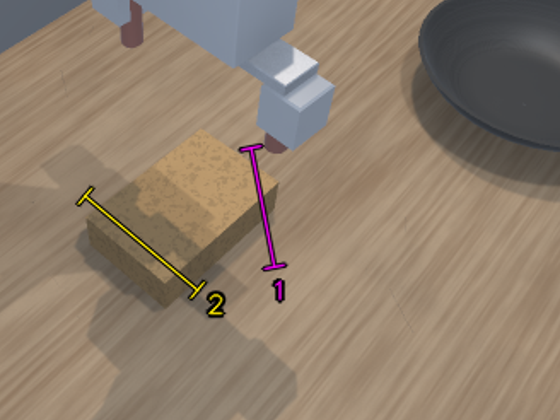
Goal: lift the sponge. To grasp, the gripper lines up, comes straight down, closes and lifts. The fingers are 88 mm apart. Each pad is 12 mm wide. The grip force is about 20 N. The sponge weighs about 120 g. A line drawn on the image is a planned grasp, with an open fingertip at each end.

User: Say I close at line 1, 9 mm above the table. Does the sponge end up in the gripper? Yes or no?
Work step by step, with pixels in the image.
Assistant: Open fingertips: [251, 148] and [274, 266]
Way in: clear.
The fingers overlap it by 17 mm from their tips.
They meet a corner or a slope.
That's too steep for friction to hold.
Answer: No
